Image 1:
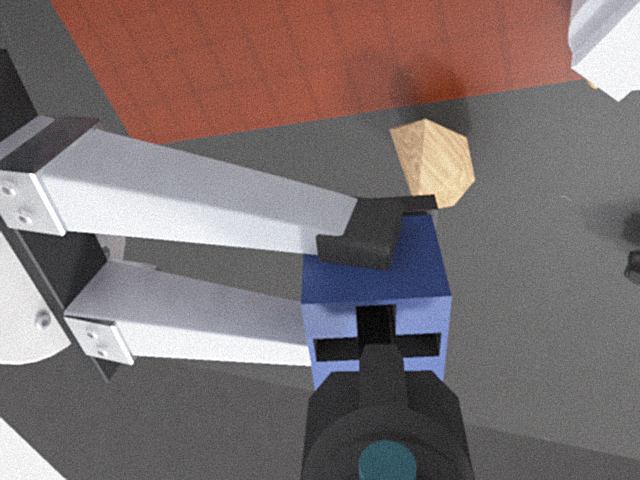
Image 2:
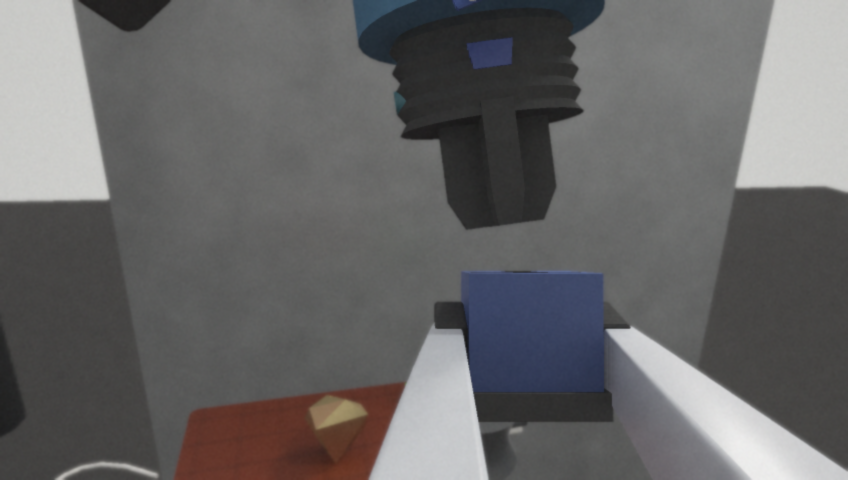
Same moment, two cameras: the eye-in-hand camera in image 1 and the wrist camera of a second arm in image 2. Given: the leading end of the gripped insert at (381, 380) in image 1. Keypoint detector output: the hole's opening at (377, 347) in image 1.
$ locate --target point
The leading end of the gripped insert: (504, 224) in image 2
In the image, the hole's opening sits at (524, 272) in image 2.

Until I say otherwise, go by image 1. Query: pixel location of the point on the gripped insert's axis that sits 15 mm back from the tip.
(384, 451)

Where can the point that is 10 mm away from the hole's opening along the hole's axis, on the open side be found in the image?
(380, 389)

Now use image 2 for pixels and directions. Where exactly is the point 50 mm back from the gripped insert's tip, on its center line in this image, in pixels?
(477, 15)

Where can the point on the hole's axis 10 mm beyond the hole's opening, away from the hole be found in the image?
(524, 230)

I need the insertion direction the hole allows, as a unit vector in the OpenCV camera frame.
[0.00, 1.00, -0.02]

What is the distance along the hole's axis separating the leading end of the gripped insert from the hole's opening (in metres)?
0.0113 m

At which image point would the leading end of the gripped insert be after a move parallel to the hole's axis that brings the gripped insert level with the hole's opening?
(504, 272)

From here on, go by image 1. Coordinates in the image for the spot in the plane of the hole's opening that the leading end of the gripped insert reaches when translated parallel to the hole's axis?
(376, 333)

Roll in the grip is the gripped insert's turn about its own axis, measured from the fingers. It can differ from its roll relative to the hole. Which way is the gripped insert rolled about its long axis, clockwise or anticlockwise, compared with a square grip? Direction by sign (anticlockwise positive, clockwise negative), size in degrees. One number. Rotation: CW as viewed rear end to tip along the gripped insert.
0

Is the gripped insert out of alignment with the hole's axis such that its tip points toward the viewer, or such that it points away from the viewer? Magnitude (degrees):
away, 8°

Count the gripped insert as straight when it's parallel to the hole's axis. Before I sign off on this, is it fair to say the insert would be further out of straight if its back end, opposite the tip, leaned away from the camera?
No

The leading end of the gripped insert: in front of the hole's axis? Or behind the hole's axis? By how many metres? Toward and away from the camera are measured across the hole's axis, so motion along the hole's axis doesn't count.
in front, 0.0047 m

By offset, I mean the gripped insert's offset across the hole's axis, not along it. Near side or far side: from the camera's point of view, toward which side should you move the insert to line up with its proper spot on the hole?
Far side

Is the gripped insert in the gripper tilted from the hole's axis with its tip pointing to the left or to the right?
right
